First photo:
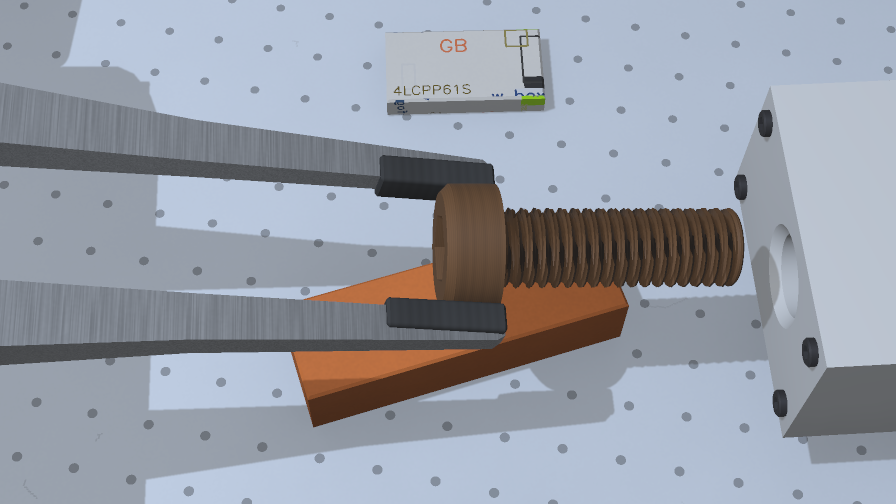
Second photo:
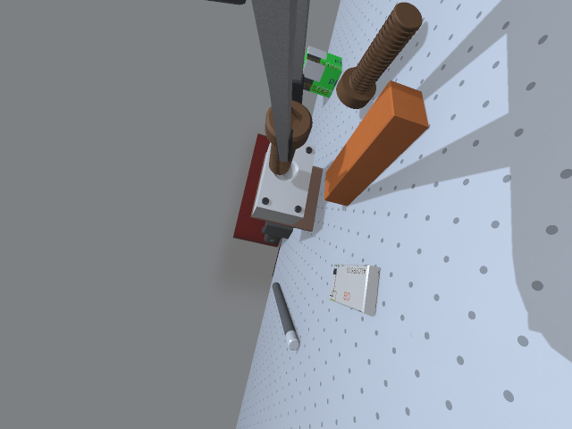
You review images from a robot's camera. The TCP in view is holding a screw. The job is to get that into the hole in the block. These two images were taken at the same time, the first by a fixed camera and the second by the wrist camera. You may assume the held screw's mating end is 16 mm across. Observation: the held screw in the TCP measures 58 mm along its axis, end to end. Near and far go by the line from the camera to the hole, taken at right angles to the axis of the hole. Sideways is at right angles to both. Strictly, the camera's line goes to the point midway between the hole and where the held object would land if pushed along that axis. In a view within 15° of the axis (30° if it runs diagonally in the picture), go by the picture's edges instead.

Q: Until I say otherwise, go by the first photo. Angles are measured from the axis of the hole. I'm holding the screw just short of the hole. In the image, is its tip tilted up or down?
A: Down

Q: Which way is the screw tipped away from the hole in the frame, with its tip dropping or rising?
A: dropping

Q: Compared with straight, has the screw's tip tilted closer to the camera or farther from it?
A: Farther from the camera.

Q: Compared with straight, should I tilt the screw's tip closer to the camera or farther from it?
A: Closer to the camera.

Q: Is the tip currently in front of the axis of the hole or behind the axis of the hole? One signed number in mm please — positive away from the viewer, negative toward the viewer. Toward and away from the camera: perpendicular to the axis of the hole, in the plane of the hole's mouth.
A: -4.2
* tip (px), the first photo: (731, 247)
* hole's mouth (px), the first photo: (783, 276)
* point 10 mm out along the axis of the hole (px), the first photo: (733, 278)
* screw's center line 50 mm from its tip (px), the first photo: (481, 248)
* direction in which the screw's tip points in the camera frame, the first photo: [0.99, 0.00, 0.14]
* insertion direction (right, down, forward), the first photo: [1.00, -0.05, 0.04]
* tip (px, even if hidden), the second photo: (279, 165)
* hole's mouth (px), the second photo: (285, 168)
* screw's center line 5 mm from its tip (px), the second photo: (280, 162)
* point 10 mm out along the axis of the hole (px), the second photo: (288, 163)
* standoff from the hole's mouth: 11.1 mm
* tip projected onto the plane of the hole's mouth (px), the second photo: (276, 170)
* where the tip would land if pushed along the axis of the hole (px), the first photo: (787, 244)

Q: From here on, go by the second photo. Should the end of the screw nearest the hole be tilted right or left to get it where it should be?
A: left
